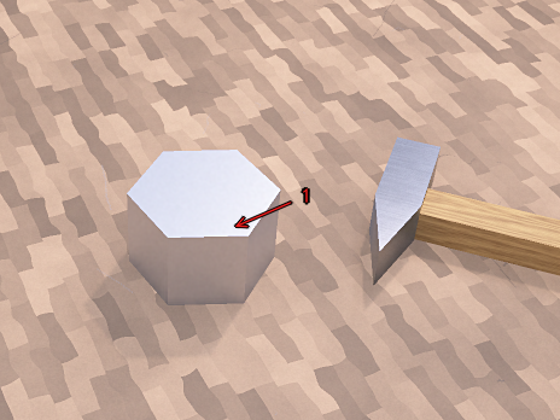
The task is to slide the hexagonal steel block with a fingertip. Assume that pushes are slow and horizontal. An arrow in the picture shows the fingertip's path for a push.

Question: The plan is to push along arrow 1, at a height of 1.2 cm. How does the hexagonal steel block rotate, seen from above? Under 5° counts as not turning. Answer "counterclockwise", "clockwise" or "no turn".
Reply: no turn
